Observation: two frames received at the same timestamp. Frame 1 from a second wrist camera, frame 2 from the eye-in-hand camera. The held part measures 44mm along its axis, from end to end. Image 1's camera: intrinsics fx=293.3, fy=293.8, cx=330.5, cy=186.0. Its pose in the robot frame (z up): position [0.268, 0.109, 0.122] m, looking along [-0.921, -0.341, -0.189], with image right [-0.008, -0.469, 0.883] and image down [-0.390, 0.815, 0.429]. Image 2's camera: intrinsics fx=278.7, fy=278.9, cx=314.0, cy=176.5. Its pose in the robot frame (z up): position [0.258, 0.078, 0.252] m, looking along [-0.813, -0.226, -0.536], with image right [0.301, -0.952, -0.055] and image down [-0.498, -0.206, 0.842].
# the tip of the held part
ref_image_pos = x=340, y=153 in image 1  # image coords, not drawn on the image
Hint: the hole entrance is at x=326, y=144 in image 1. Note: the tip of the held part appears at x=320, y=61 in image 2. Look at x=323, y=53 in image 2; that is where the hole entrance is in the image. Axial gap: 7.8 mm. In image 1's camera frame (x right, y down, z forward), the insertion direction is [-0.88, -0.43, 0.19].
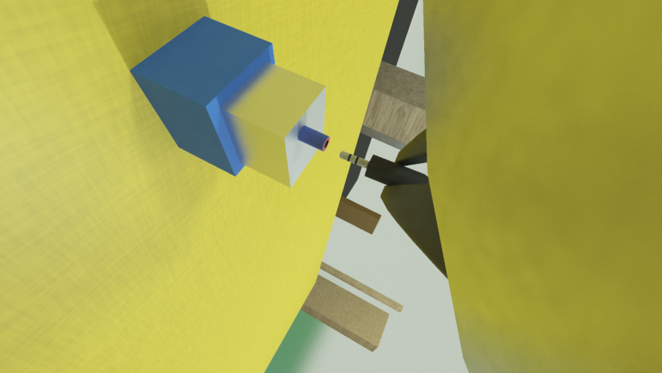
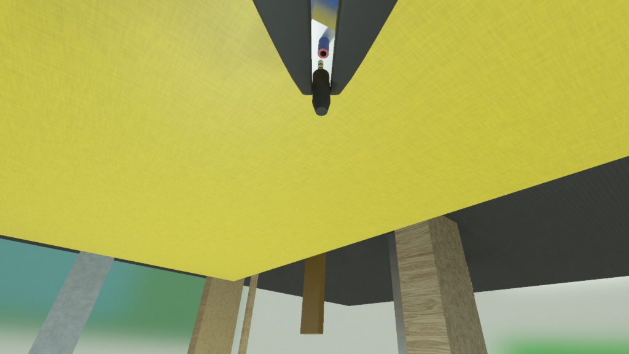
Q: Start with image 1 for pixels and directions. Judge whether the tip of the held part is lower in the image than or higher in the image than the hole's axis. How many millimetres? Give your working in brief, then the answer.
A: Tip at x=340, y=153, hole at x=326, y=144
Gap along the axis ≈ 7.8 mm
Pushed straight in, it lands at x=325, y=147
Its miss has a component of 3.2 px toward the bottom of the picture
Scale that way ≈ 2.21 px/mm
Offset = 3.2 / 2.21 = 1.4 mm
So: 1.4 mm lower
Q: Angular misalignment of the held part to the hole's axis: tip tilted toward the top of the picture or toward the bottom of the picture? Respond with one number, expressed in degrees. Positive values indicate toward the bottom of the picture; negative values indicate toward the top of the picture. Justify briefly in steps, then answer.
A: Tip at x=340, y=153
30 mm back along its center line: x=403, y=178
If it were straight, that would be at x=402, y=182
The difference has a component of 3.8 px toward the top of the picture
At about 2.34 px/mm, that's 3.8 / 2.34 = 1.6 mm
Its rear end leans asin(1.6 / 30) = 3° that way, so its tip points toward the bottom of the picture
So: 3
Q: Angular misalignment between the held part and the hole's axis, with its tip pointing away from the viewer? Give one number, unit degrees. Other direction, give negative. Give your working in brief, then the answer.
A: If it were straight, the held part would be seen about 78° from end-on
It's seen about 79° from end-on
Its rear end leans 79 - 78 = 1° away from the viewer, so its tip points toward the viewer
So: -1
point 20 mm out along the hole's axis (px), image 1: x=366, y=162
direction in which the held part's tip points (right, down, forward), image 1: [-0.91, -0.38, 0.18]
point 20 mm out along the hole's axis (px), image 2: x=322, y=73
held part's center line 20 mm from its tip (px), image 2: x=320, y=82
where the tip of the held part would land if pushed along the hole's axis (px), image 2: x=321, y=54
